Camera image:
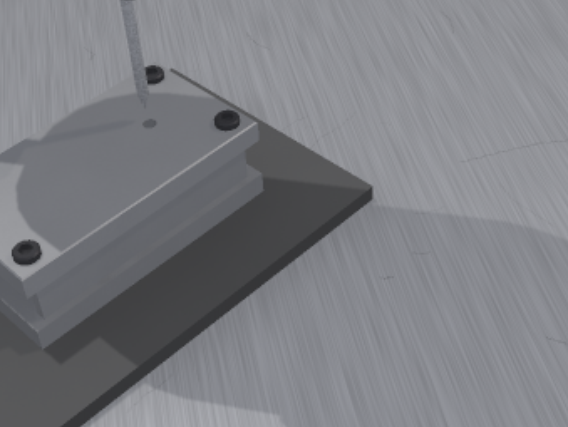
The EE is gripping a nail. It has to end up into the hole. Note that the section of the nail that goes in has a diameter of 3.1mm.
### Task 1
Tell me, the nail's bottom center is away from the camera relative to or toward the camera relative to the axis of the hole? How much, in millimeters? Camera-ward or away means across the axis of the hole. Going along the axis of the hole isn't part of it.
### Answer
Away, 2 mm

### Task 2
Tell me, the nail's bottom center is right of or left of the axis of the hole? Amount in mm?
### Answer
0 mm

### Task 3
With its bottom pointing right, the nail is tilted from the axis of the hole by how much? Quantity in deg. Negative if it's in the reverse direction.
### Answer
0
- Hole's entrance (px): [149, 123]
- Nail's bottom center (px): [145, 107]
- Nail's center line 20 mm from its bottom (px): [134, 44]
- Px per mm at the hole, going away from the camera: 2.4
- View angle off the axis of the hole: 52 deg
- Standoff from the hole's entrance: 4 mm
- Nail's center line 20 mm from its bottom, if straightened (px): [134, 44]
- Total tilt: 1 deg
